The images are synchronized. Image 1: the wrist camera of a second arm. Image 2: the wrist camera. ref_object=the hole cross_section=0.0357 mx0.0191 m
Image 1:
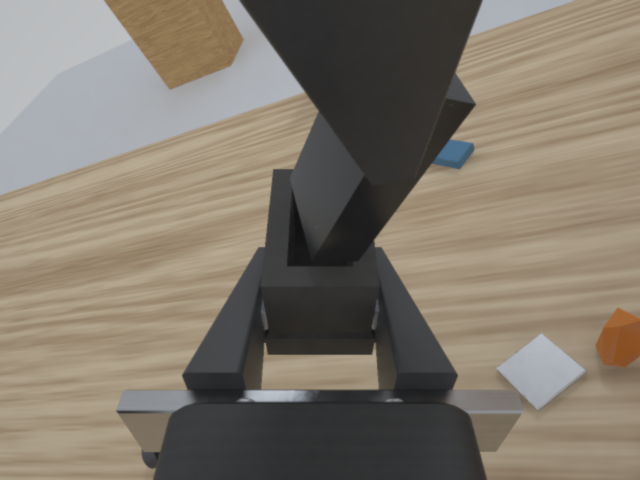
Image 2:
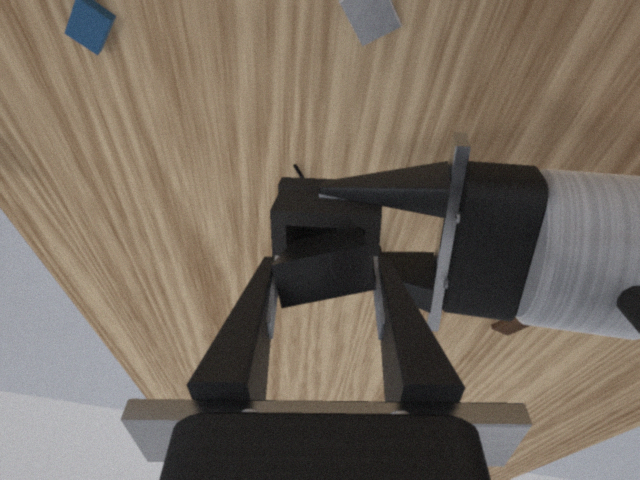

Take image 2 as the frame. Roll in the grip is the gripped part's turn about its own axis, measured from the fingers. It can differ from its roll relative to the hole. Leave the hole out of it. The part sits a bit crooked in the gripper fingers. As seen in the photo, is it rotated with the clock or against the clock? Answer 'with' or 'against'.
against
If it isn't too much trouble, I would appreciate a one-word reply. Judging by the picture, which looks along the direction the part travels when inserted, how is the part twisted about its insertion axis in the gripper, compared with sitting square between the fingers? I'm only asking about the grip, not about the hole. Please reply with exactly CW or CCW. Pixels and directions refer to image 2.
CCW
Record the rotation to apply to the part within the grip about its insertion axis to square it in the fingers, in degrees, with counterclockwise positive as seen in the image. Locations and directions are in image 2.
-13°
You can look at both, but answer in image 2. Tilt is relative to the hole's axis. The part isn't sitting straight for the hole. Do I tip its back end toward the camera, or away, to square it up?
Away
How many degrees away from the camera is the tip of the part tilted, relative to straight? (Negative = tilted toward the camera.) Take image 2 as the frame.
20°
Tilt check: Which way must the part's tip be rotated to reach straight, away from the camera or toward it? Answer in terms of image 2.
The tip must be rotated 20° toward the camera.
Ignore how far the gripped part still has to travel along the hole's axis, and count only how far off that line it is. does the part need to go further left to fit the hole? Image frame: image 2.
yes
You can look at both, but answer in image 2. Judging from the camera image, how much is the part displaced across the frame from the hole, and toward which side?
2.7 mm toward the right
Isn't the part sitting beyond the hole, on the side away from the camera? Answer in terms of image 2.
No
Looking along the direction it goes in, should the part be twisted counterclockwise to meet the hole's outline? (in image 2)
No.
